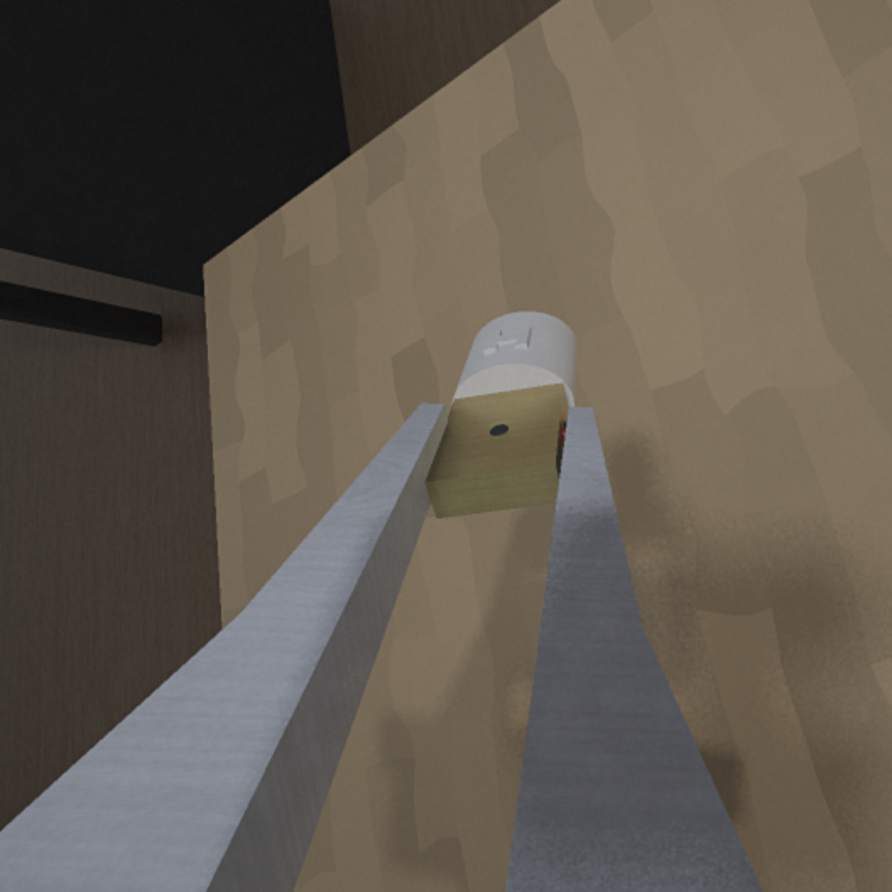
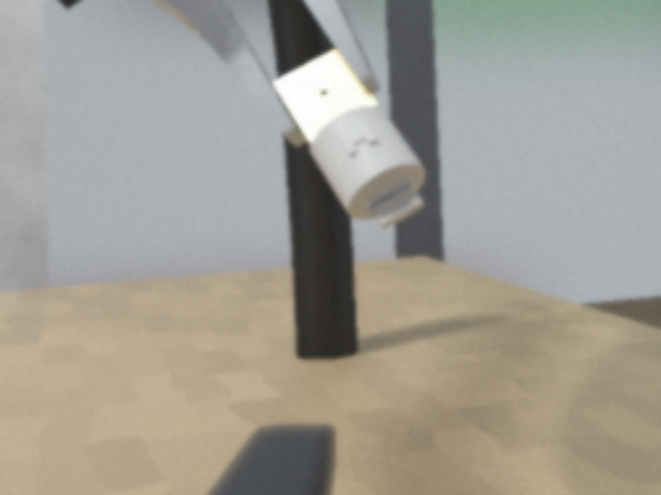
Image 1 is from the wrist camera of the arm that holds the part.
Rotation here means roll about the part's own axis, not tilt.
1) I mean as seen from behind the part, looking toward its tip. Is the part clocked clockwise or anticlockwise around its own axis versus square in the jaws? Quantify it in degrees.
10.8 degrees anticlockwise
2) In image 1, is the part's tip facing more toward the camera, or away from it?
away
